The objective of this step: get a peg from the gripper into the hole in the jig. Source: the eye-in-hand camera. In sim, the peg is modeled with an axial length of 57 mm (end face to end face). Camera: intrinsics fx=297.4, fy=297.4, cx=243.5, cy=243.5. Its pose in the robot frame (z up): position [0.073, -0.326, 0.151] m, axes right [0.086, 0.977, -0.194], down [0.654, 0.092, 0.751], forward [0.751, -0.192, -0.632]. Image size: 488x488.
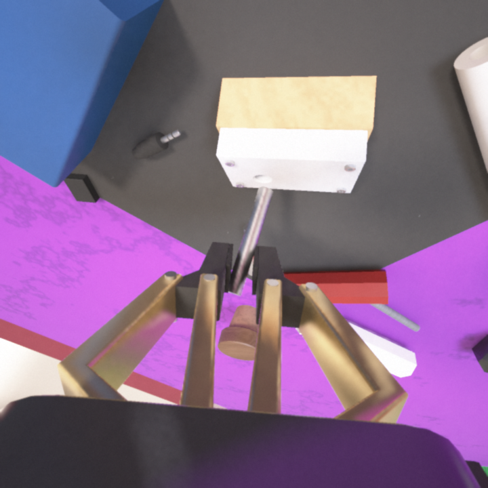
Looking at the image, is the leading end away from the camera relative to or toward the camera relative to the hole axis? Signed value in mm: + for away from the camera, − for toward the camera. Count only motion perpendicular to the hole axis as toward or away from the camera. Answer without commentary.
-4.3
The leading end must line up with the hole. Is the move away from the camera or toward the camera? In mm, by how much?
4.3 mm away
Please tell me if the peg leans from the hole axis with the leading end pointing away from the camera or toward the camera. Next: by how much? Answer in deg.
0 degrees
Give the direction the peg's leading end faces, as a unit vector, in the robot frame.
[-0.46, 0.18, -0.87]
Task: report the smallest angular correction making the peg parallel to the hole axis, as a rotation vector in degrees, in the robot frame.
[-9, 2, 5]
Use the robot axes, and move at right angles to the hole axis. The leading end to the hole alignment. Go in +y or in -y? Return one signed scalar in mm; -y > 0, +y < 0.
+3.3
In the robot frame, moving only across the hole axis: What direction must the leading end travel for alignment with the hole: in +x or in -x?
+x
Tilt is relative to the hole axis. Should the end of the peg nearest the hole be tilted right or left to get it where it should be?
left
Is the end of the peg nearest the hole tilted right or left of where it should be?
right
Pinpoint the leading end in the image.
(266, 189)
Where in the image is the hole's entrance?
(262, 179)
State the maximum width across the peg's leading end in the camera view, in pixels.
15
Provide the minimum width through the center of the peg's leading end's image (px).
6
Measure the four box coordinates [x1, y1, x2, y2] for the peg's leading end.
[258, 186, 273, 193]
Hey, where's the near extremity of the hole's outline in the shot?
(262, 175)
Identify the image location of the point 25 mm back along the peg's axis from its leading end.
(252, 234)
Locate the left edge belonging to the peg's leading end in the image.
(258, 187)
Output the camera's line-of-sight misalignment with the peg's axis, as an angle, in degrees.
69
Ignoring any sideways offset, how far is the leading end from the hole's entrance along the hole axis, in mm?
7.6 mm
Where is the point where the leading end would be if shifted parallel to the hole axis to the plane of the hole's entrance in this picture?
(267, 176)
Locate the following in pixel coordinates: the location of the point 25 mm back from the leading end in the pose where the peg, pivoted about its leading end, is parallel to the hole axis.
(260, 236)
